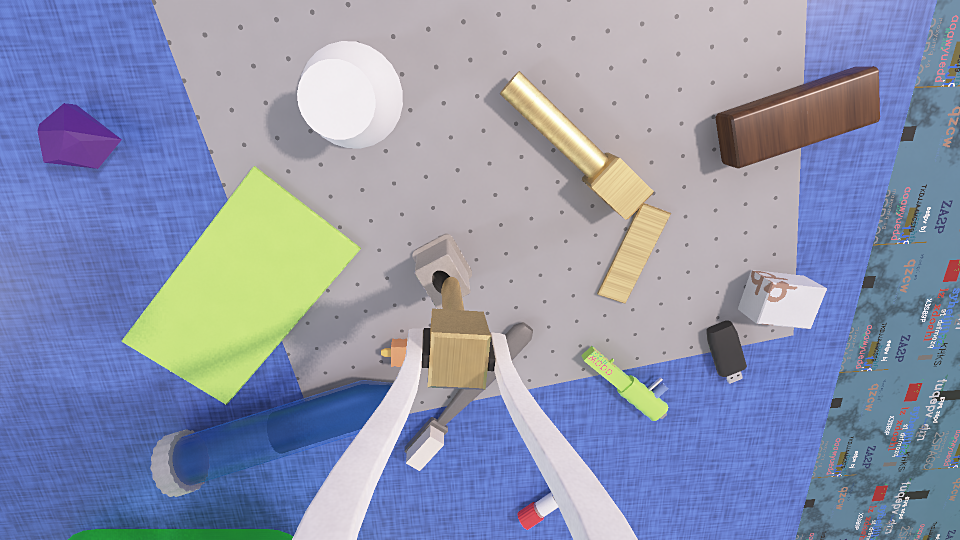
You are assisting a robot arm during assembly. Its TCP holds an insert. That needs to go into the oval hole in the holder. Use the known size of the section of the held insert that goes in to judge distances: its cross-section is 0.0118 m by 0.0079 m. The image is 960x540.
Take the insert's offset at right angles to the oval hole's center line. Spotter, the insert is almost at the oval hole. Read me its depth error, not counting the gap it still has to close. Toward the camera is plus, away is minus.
-2 mm
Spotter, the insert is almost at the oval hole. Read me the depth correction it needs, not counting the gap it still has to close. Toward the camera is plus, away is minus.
+2 mm
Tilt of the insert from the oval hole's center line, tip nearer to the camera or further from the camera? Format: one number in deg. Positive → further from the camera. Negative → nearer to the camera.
8
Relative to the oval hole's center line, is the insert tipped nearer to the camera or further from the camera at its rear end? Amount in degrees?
nearer, 8°
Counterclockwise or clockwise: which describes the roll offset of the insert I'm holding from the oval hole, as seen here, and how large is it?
Clockwise, 34°.
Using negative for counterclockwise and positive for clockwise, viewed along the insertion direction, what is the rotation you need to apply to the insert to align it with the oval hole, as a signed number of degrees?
-34°
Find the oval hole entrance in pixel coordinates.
(442, 282)
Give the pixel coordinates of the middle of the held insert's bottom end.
(450, 290)
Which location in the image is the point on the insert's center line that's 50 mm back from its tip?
(455, 330)
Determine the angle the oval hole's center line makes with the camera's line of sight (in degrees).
22°
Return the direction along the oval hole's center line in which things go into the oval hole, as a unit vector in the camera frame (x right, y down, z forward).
[-0.07, -0.36, 0.93]
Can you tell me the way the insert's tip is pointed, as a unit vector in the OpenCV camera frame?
[-0.08, -0.23, 0.97]
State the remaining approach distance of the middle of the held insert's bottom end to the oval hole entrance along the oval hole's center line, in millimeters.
4 mm
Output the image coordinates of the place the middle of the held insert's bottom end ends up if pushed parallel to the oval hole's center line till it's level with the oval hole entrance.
(450, 286)
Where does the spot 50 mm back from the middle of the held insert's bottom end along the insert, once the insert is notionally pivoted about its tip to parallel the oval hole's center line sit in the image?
(453, 349)
